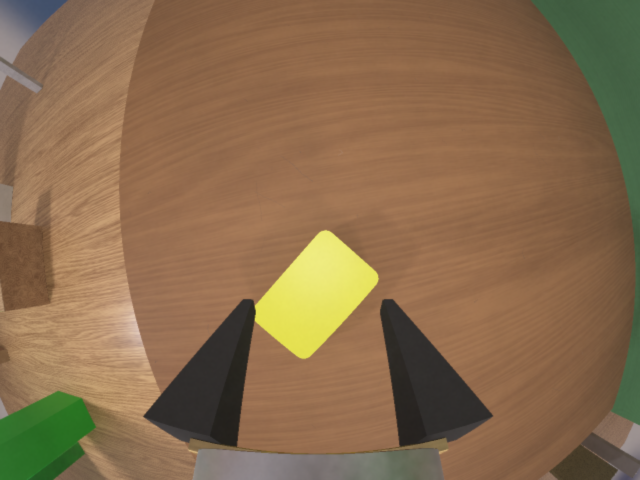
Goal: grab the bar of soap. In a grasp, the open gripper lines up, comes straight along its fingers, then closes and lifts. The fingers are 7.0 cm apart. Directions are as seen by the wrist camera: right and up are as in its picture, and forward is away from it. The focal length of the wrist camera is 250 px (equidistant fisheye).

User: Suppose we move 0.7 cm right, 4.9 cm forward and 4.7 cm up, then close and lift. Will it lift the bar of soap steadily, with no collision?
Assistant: No.
